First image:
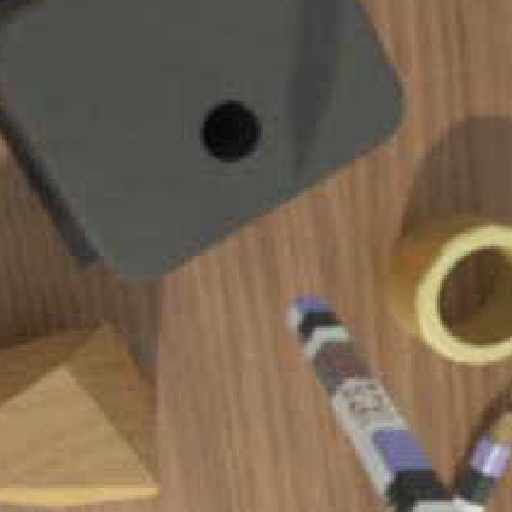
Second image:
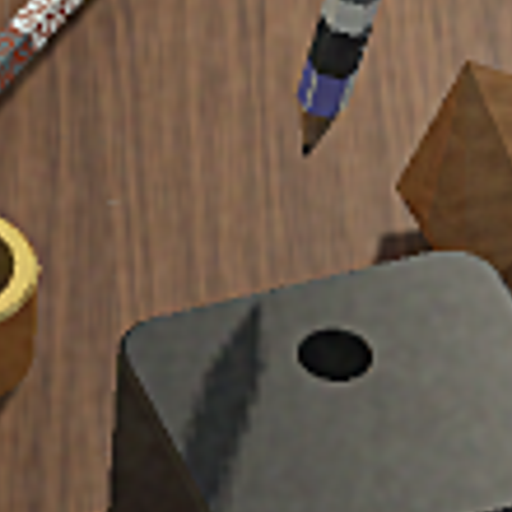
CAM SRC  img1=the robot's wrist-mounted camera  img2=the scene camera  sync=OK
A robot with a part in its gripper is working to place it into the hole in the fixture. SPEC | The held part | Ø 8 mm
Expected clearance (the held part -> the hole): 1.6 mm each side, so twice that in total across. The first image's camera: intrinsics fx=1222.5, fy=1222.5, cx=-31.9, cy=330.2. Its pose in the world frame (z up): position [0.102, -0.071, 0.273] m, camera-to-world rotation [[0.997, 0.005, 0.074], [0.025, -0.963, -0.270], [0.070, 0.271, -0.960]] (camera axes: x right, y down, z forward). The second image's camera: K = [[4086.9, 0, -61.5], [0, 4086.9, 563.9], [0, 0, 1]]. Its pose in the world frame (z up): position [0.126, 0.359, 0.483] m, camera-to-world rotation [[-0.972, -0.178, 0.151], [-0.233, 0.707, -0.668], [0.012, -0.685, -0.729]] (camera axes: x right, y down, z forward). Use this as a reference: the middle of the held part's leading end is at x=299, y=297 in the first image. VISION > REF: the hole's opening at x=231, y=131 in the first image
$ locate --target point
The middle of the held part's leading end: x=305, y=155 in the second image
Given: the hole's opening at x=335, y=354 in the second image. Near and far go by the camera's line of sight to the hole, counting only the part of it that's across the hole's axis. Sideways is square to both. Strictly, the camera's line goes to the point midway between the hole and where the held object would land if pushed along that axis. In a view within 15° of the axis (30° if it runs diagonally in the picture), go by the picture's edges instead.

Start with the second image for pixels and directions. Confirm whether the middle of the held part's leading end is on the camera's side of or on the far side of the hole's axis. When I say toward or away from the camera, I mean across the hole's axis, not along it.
Far side
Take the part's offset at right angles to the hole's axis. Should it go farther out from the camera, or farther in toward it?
Farther in toward the camera, 29 mm.
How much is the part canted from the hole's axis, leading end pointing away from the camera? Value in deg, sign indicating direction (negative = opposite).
-3
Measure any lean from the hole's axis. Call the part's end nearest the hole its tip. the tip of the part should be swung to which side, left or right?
right
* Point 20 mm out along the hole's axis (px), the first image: x=264, y=145
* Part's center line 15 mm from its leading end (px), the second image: x=328, y=80
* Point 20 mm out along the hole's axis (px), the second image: x=346, y=258
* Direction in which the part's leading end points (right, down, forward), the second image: [-0.17, 0.69, 0.70]
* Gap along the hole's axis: 15 mm
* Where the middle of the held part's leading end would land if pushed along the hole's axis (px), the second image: x=298, y=224
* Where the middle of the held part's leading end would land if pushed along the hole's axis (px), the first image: x=274, y=278
